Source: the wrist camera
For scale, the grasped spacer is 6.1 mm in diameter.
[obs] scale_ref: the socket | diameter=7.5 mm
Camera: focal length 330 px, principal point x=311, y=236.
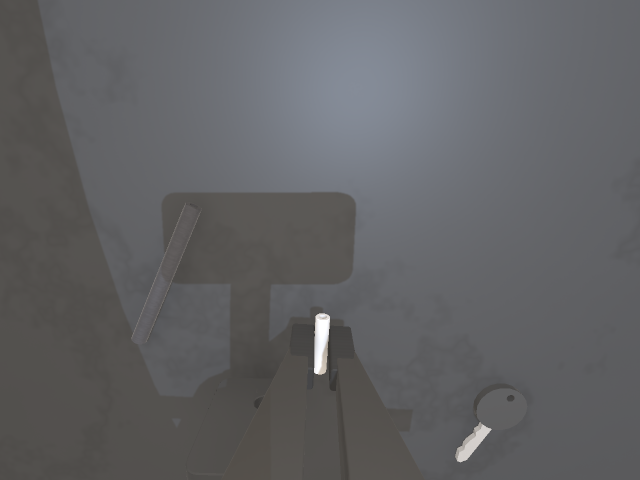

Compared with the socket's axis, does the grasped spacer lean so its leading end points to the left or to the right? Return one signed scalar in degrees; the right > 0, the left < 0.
-1.9

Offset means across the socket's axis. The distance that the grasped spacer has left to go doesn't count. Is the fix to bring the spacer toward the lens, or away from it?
Toward the lens, 6.8 mm.

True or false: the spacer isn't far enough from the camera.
False

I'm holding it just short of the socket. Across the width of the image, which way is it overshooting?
To the right.

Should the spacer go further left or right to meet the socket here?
left

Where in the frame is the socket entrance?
x=262, y=402

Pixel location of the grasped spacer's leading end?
x=319, y=369

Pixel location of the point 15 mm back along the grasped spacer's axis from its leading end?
x=321, y=340

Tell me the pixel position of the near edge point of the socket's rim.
x=262, y=408

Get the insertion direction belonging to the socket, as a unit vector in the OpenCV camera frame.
[-0.02, 0.97, 0.25]

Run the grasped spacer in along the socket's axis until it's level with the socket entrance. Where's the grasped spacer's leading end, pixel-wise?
x=318, y=389

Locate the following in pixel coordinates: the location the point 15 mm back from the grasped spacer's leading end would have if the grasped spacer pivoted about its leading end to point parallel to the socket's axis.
x=320, y=339
